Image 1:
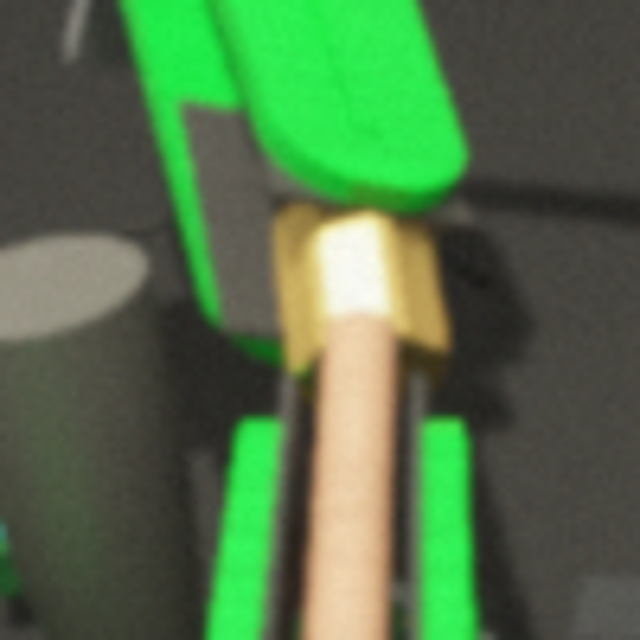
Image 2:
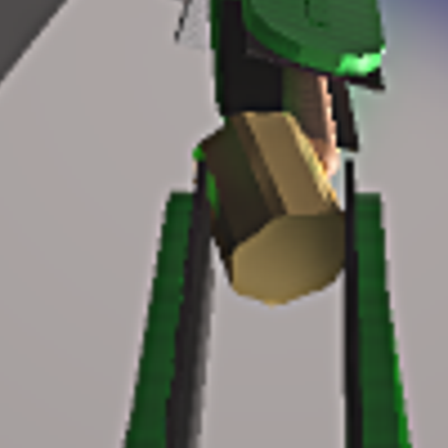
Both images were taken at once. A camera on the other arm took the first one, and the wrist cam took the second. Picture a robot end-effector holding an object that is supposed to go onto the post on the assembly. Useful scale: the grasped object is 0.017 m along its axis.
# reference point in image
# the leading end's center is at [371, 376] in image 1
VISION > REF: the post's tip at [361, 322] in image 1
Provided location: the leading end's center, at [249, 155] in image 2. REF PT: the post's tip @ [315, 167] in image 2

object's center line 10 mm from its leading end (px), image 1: [358, 285]
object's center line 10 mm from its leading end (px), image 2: [273, 213]
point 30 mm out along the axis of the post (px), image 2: [334, 315]
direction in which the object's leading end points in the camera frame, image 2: [-0.29, -0.60, 0.74]
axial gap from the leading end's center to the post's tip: 2.7 mm
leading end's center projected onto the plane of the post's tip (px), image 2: [249, 144]
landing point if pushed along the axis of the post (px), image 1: [370, 395]
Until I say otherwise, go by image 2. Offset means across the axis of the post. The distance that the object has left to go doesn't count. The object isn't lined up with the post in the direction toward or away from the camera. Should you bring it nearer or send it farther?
Farther
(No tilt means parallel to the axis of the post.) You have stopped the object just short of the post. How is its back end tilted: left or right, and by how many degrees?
Right, 14°
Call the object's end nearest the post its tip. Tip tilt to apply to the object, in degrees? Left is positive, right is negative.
-14°
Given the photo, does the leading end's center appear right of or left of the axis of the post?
left
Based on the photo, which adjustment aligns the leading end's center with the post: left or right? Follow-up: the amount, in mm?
8.0 mm right
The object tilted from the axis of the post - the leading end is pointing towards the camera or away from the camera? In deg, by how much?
15° towards
